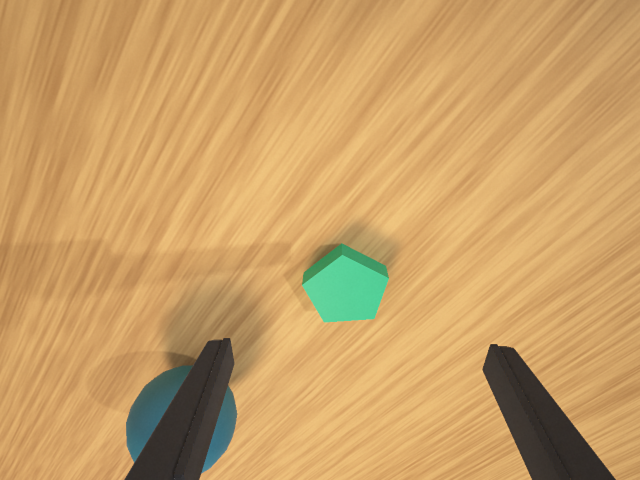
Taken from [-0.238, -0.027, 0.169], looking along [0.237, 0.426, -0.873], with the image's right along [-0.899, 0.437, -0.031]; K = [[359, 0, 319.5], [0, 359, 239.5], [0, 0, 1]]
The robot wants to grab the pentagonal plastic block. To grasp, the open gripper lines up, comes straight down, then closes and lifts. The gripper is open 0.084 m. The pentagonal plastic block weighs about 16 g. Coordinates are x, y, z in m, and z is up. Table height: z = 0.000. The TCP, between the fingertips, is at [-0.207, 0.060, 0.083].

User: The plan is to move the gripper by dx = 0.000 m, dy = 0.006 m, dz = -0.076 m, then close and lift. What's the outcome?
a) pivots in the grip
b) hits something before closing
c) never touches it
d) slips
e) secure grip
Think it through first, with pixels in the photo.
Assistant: Open fingertips: [274, 249] and [434, 252]
Their height above the table: 0.007 m
Way in: clear.
The fingers overlap it by 0.005 m from their tips.
They meet a corner or a slope.
That's too steep for friction to hold.
Answer: d
